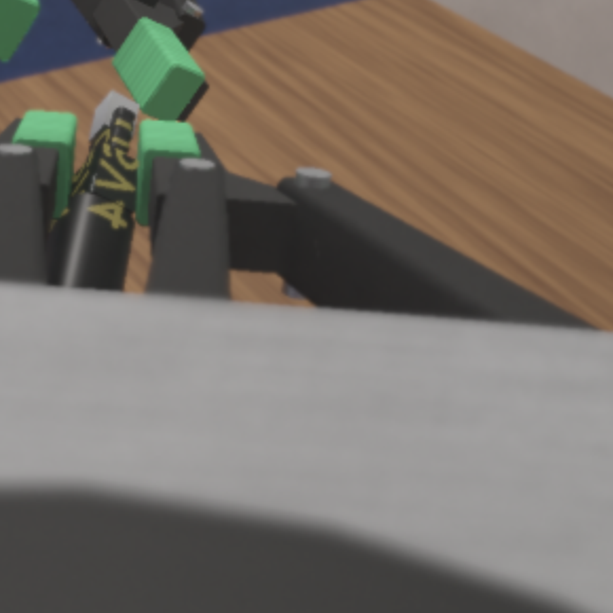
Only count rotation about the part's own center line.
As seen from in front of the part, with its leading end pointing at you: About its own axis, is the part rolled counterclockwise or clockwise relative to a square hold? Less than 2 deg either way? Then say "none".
Counterclockwise

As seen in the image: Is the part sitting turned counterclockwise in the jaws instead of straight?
No

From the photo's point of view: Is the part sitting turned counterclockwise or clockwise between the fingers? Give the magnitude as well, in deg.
27 deg clockwise

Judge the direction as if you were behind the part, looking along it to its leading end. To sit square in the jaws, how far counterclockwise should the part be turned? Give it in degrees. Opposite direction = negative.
27
